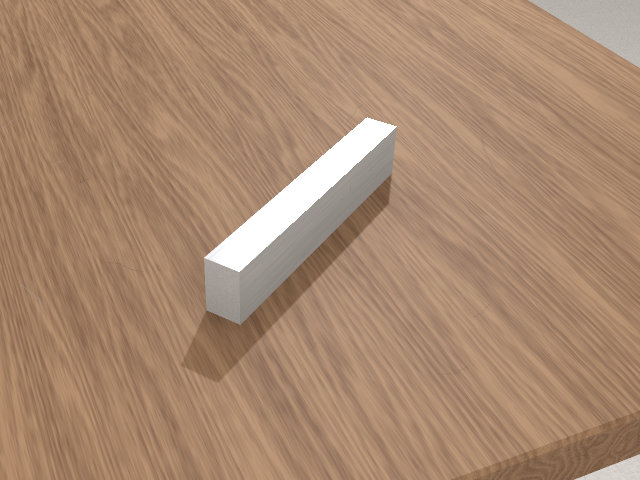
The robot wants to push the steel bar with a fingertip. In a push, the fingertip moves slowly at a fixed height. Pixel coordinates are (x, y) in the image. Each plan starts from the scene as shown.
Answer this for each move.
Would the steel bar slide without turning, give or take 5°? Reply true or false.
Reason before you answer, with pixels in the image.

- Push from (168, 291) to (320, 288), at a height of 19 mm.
Center of mass: (310, 209)
Looking along the push, its line passes 67 mm right of the center of mass.
Pushing on the right turns it counterclockwise.
Answer: false

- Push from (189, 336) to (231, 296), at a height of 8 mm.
Center of mass: (310, 209)
The line of the push goes through the center of mass.
That leaves almost no lever to turn it.
Answer: true
